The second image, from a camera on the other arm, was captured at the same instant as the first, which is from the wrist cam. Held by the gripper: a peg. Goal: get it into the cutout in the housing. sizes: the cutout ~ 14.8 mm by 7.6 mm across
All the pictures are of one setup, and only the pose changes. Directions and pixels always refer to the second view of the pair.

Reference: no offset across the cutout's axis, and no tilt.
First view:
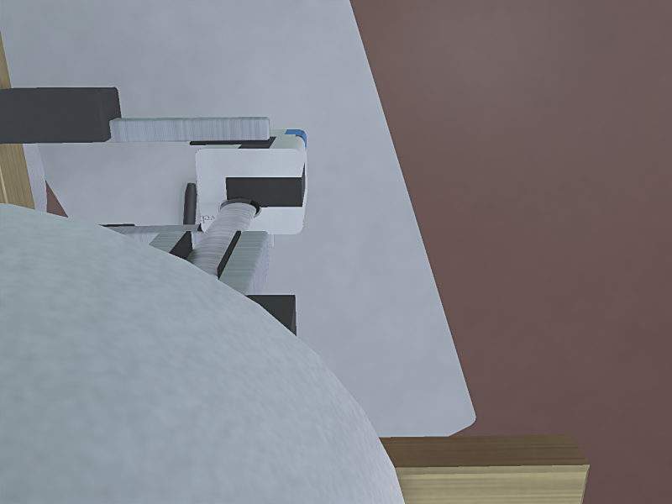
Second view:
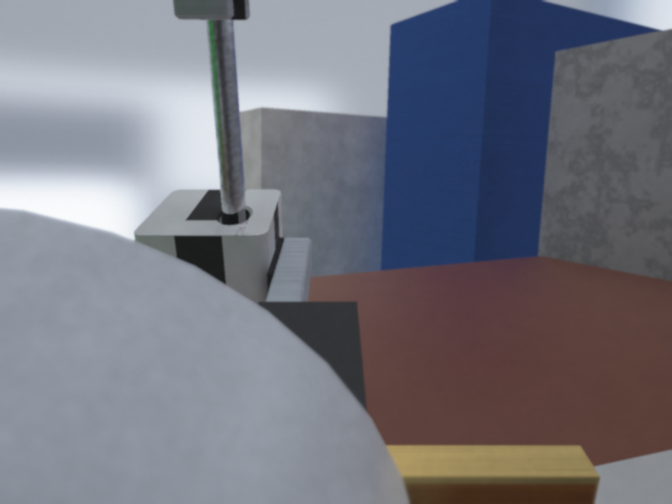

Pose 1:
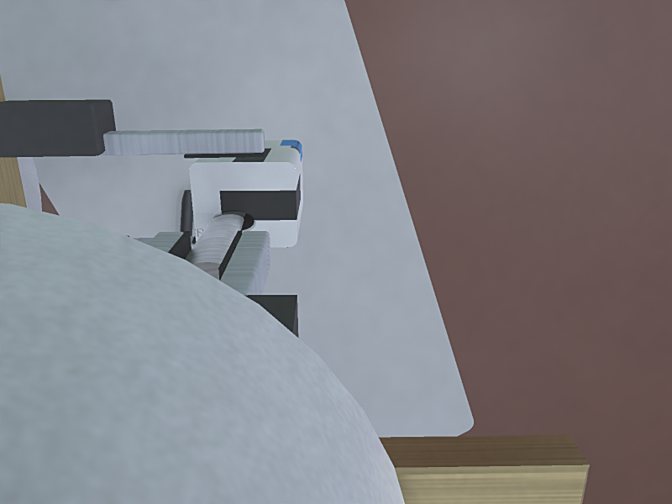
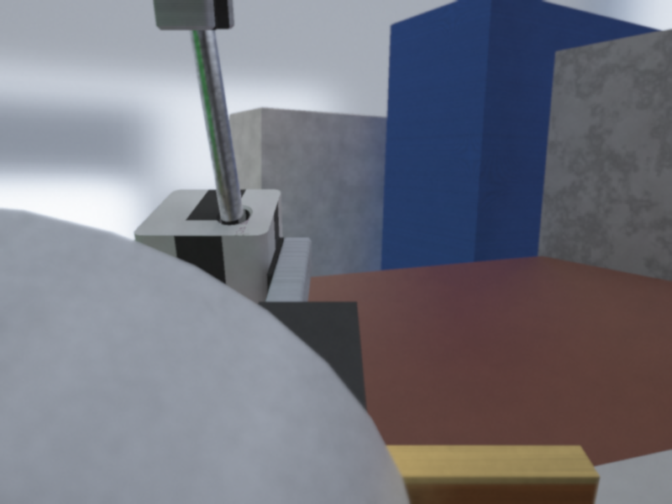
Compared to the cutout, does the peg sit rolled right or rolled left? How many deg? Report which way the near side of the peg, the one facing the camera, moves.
right, 7°
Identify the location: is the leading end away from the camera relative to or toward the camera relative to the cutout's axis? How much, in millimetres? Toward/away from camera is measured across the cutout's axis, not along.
toward, 3 mm
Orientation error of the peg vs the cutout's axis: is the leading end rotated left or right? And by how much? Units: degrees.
right, 5°
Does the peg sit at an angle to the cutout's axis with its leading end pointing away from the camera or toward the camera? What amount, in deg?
toward, 6°
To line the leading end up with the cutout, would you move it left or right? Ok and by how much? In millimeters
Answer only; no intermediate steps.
right, 1 mm
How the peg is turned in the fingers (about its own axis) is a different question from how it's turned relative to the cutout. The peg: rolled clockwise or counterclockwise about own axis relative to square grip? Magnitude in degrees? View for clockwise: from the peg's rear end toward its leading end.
counterclockwise, 7°
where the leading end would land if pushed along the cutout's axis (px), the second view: (232, 218)
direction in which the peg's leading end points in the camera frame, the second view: [0.10, 0.95, 0.31]
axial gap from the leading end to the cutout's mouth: 1 mm

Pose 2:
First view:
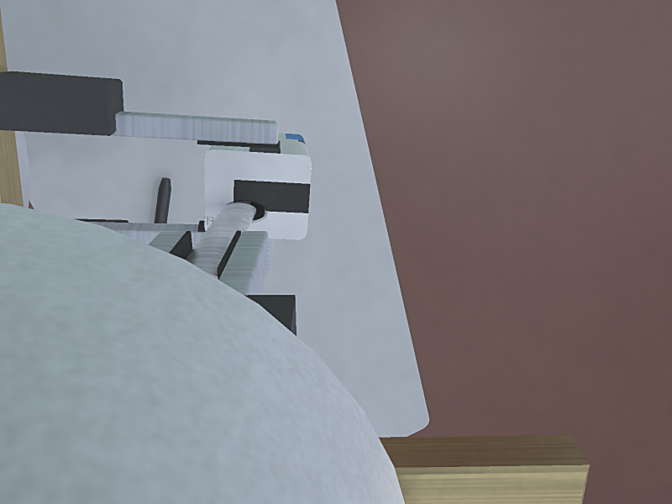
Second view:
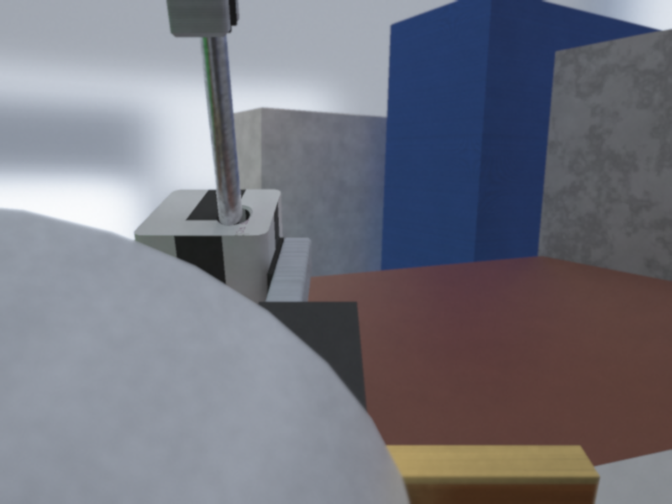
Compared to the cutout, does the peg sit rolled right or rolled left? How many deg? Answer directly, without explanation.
right, 5°
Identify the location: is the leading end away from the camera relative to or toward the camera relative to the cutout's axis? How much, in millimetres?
toward, 2 mm
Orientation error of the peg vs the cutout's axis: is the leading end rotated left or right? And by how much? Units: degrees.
right, 1°
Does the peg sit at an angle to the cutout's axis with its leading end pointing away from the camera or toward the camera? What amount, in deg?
away, 5°
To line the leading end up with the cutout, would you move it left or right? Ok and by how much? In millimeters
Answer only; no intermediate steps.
right, 1 mm
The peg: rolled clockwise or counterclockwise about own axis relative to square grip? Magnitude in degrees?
0°
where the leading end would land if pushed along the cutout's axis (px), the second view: (231, 217)
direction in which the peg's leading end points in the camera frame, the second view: [0.00, 0.88, 0.47]
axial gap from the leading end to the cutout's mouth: 1 mm

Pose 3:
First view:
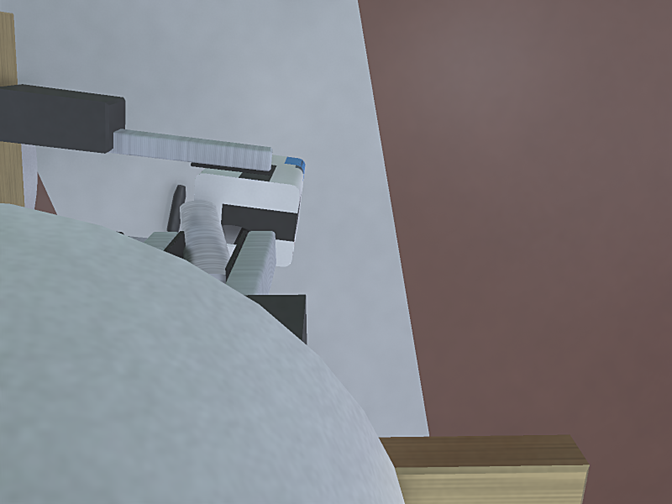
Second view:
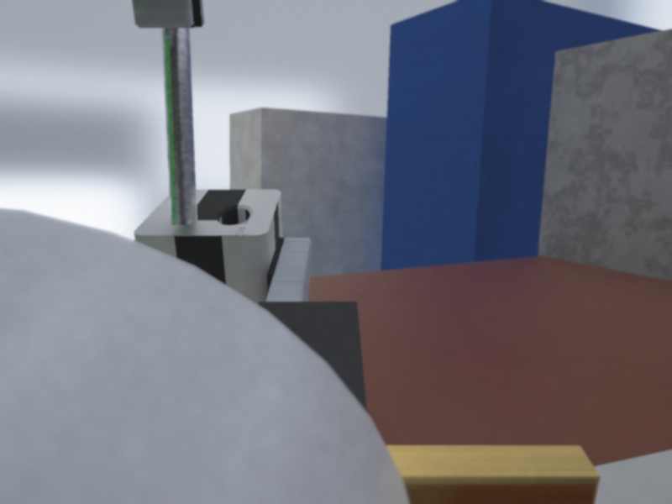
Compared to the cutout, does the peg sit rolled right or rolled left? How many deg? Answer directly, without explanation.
right, 4°
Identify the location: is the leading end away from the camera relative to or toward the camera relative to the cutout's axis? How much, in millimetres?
toward, 10 mm
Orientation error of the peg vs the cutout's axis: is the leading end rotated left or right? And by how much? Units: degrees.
left, 3°
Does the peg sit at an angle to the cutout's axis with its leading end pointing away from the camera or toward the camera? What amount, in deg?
toward, 15°
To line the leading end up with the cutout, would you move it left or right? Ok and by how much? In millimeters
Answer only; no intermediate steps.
right, 12 mm
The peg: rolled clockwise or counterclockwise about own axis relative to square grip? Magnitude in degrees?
clockwise, 4°
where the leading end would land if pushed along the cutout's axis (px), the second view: (185, 232)
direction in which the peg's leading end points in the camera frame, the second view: [0.00, 0.99, 0.14]
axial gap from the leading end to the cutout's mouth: 2 mm
